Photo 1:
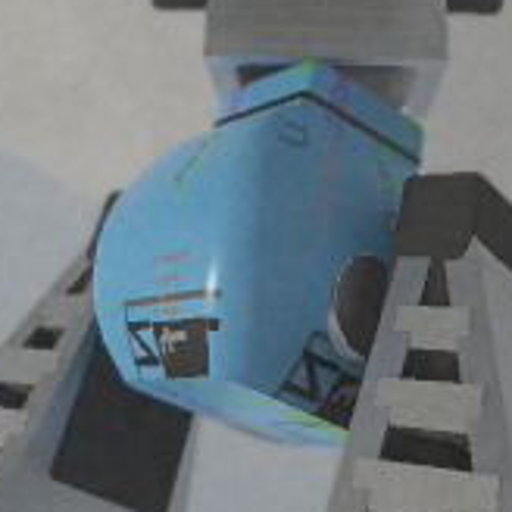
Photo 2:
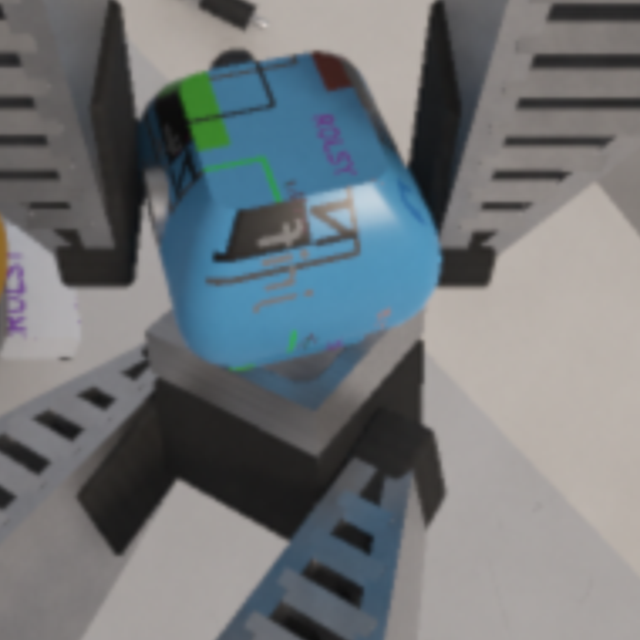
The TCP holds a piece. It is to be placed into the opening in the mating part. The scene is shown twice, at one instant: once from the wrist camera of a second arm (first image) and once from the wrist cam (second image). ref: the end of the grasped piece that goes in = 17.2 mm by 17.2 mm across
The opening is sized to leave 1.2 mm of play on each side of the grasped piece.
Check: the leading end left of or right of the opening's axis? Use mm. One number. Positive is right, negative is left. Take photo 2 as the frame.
-1
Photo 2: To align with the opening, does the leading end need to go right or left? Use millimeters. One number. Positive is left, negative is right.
-1
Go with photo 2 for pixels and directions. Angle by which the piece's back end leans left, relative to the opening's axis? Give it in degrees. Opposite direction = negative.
-2
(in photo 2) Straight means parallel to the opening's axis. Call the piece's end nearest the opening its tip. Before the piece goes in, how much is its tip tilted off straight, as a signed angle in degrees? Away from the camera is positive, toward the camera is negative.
+16°
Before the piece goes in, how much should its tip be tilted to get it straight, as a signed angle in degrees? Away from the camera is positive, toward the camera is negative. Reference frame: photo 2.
-16°
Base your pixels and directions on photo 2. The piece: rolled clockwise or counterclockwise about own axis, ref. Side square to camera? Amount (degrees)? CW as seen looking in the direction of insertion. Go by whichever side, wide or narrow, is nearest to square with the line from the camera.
16° counterclockwise
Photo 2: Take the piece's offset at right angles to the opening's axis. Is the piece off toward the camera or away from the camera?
toward the camera
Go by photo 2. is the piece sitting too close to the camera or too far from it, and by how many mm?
too close to the camera, 2 mm
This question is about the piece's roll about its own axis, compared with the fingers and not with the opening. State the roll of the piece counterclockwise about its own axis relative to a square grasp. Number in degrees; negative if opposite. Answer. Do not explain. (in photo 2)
+15
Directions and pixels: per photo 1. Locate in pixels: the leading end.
[323, 109]
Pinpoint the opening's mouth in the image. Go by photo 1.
[325, 91]
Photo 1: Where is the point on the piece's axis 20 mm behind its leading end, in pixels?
[280, 288]
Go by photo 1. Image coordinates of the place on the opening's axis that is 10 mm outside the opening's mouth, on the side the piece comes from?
[324, 179]
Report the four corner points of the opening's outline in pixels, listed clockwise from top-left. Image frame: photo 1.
[234, 64], [417, 67], [403, 114], [246, 112]
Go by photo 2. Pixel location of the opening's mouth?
[287, 309]
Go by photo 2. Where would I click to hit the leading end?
[279, 301]
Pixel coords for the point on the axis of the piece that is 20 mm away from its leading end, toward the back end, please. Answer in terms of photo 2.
[279, 198]
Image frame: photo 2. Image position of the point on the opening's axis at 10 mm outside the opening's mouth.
[283, 245]
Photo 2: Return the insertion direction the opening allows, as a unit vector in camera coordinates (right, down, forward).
[0.06, 0.86, 0.51]
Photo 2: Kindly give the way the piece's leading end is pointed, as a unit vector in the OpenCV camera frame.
[0.00, 0.68, 0.73]
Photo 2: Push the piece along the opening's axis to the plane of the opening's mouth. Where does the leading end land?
[280, 317]
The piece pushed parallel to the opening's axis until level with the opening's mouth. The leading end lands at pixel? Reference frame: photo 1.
[323, 87]
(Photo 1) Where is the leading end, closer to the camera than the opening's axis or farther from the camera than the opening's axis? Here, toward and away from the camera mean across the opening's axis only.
Closer
